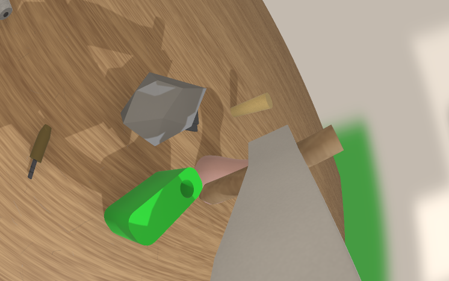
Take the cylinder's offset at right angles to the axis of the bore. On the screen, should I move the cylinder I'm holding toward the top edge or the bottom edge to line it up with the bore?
top
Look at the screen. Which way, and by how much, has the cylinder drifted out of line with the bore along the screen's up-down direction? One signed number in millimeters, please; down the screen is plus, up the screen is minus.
+7 mm
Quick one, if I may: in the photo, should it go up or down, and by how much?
Up, 7 mm
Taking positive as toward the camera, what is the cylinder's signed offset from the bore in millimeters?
+11 mm
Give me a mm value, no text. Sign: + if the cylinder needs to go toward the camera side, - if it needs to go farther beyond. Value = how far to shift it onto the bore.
-11
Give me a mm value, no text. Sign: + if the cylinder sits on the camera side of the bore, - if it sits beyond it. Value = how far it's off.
11
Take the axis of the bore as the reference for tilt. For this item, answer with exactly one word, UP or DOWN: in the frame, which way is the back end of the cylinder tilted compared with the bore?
UP
